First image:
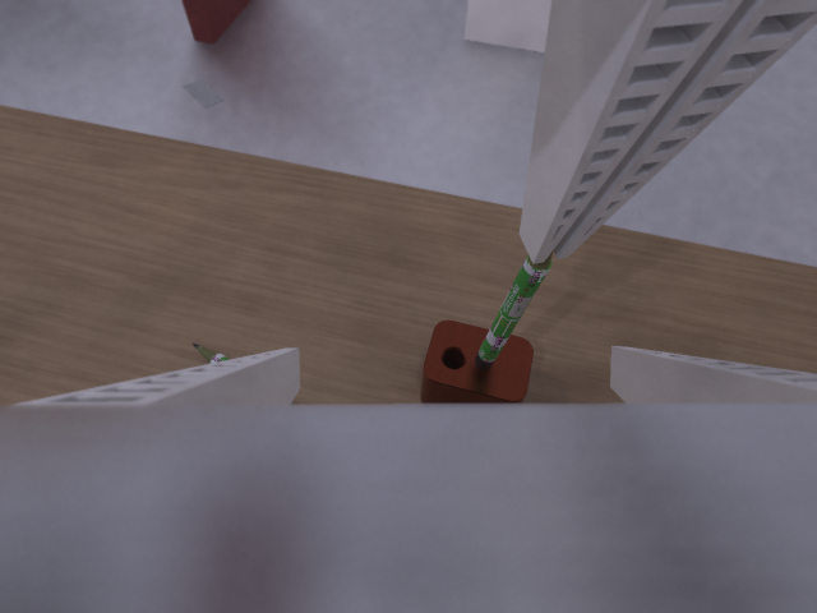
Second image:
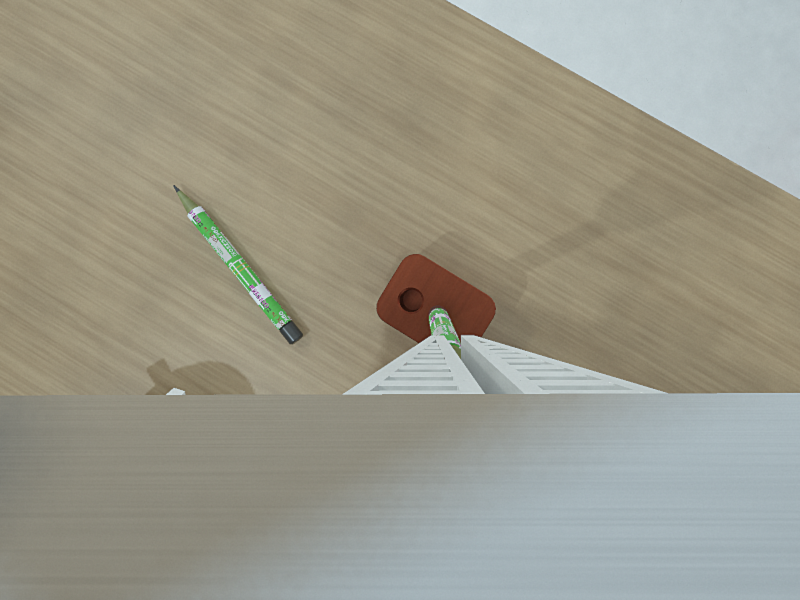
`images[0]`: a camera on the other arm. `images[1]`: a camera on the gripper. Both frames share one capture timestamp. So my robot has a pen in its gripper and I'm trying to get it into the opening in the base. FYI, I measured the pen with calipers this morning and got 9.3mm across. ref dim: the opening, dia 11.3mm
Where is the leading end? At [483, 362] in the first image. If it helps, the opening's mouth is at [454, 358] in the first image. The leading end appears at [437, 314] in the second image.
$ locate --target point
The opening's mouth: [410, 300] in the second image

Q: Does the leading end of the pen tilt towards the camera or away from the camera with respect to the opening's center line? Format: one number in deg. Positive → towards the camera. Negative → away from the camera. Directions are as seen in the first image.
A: -4
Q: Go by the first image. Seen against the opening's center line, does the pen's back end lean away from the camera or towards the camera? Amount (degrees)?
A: 4° towards
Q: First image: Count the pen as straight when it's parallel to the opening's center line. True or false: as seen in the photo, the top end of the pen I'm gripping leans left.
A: False
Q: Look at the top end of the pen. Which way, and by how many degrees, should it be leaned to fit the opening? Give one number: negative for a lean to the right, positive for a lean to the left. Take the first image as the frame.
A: +5°
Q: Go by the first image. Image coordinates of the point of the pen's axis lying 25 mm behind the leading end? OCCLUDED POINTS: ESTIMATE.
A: [494, 341]
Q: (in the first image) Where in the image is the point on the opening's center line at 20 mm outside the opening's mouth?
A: [458, 338]
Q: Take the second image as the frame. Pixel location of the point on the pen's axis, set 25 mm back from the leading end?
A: [440, 322]
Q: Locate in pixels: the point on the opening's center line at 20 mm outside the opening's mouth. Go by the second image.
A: [408, 301]
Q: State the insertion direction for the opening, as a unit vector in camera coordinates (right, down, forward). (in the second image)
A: [0.06, -0.01, 1.00]
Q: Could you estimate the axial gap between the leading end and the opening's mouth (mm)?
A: 0.8
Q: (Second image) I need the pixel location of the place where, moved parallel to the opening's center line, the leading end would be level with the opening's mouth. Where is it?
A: [437, 314]
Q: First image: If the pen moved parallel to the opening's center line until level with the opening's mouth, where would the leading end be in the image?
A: [482, 363]
